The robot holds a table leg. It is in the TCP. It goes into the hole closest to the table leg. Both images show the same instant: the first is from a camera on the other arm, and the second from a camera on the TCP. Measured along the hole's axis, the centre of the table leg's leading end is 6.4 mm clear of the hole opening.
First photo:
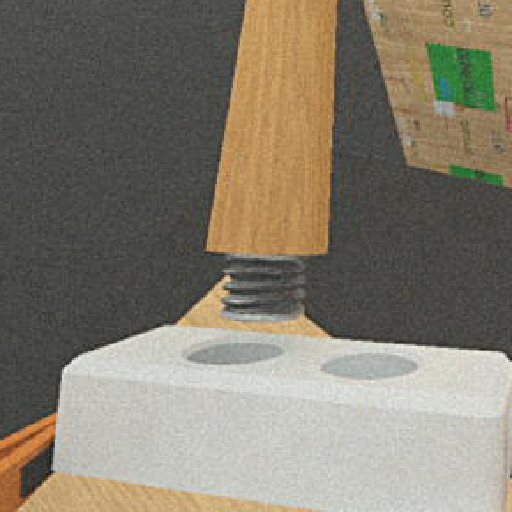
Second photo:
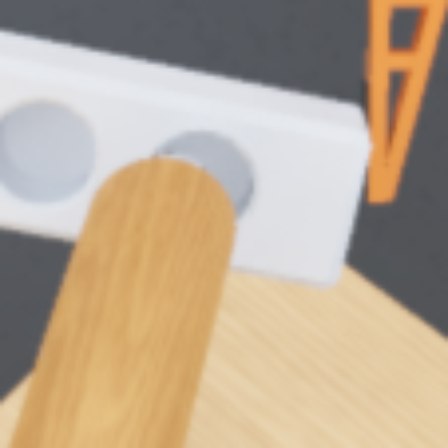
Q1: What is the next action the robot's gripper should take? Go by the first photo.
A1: Tilt the table leg's rear end 2° toward the camera, pivoting on its tip. Shift the table leg 4.1 mm left and 1.6 mm away from the camera. Then push it straight in.
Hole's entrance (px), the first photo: [237, 349]
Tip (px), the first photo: [262, 315]
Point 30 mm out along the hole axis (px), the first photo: [248, 190]
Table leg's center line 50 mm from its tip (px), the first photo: [286, 63]
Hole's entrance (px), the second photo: [200, 187]
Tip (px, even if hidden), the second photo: [170, 198]
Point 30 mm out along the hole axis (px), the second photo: [186, 254]
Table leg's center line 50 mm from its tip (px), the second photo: [124, 353]
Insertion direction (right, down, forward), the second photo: [-0.07, -0.14, 0.99]
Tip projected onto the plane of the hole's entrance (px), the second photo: [173, 185]
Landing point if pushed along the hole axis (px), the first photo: [260, 350]
